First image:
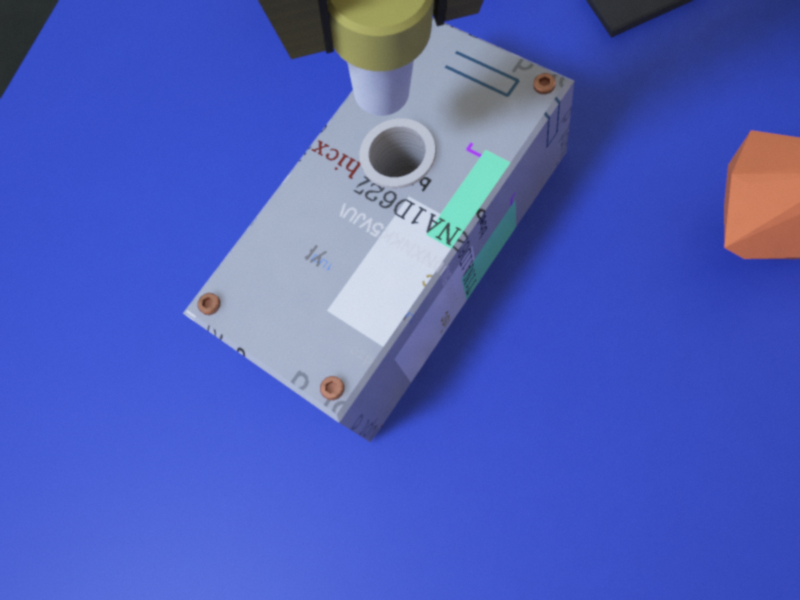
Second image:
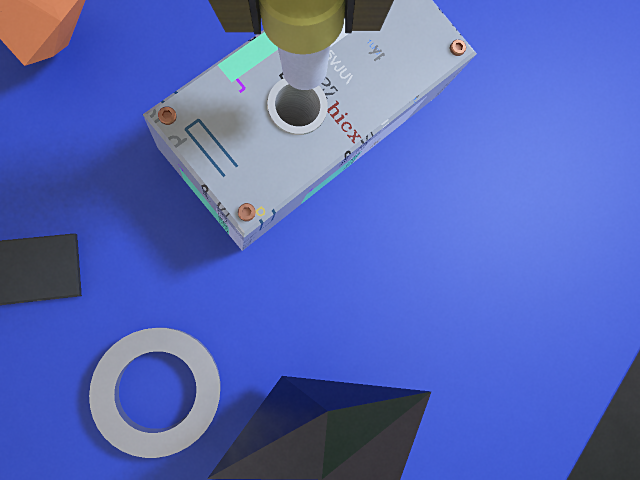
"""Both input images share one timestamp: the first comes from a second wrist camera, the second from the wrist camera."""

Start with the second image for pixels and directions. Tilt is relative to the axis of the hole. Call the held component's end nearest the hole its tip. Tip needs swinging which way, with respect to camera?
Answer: Away from the camera.

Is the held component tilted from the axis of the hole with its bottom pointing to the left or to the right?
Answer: right

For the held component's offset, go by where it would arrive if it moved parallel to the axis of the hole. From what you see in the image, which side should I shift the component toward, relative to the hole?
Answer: The right

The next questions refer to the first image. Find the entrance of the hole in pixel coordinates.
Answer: (396, 151)

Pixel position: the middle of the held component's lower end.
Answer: (381, 90)

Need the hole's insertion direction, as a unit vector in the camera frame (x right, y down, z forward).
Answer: [0.16, 0.32, 0.93]

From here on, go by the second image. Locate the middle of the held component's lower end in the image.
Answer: (304, 70)

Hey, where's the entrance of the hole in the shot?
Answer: (297, 104)

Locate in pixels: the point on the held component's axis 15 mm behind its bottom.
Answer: (303, 37)

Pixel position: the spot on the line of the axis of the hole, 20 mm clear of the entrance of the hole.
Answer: (305, 78)

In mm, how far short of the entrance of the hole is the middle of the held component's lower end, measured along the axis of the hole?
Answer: 25.1 mm

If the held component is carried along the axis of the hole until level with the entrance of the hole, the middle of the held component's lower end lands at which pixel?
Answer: (295, 104)

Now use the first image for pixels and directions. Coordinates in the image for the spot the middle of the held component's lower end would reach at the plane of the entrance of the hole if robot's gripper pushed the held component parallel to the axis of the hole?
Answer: (400, 150)

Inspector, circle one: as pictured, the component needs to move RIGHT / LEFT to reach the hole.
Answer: Left

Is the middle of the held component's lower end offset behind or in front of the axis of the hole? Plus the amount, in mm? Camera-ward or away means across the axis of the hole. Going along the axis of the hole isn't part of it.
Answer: 0.0 mm
